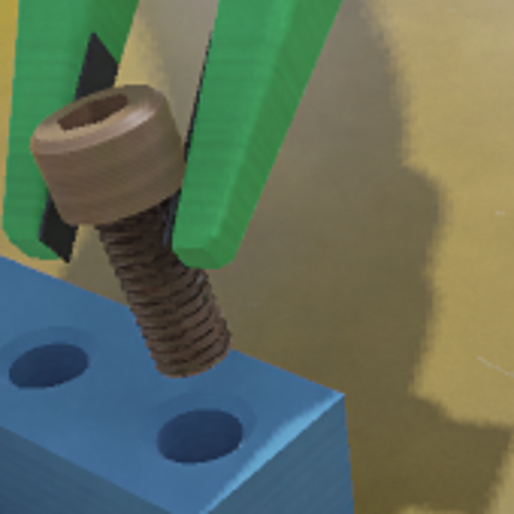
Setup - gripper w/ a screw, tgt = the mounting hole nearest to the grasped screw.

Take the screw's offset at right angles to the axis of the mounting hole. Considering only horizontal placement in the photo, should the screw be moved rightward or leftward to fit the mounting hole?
It should be moved leftward.
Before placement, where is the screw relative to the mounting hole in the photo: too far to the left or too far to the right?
It's too far to the right.
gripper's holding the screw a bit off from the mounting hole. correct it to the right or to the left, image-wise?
to the left
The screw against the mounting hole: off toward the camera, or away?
away
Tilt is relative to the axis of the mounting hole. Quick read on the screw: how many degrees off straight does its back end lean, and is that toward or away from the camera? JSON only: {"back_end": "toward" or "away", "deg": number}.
{"back_end": "away", "deg": 7}
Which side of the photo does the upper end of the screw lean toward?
The left.
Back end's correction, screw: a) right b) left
a
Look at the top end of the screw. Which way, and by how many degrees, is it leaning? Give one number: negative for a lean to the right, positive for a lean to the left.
+11°
